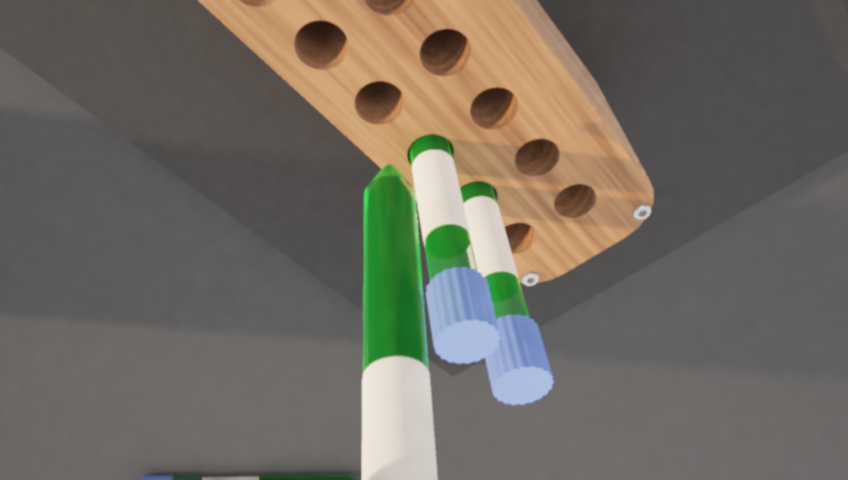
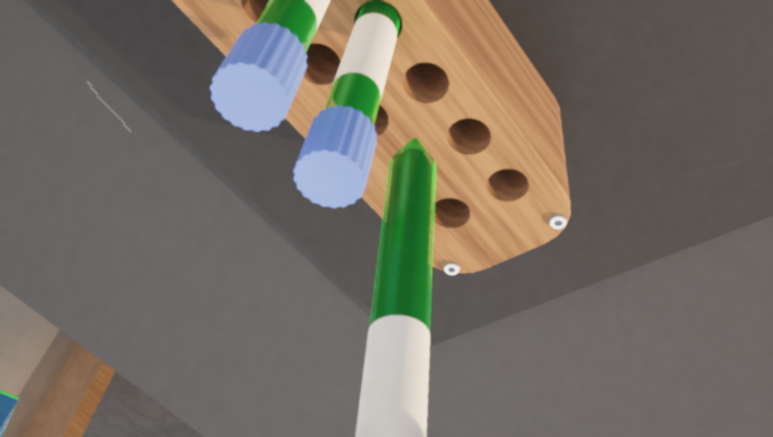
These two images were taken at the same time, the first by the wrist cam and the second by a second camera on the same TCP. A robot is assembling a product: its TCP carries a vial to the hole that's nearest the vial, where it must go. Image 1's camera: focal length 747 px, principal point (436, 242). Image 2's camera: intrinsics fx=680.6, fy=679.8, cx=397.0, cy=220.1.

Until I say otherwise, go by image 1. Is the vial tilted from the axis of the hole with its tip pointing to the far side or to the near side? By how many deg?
far side, 0.9°
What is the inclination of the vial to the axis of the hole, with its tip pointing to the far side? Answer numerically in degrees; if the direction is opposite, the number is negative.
0.9
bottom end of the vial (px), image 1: (389, 169)
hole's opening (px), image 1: (379, 103)
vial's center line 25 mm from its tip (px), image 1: (392, 269)
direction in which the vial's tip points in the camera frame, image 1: [-0.07, -0.66, 0.75]
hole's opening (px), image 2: (426, 83)
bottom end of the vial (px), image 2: (414, 142)
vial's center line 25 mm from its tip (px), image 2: (407, 234)
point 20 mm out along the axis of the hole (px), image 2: (416, 137)
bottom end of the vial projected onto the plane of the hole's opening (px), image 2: (424, 83)
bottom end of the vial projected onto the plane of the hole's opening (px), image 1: (380, 102)
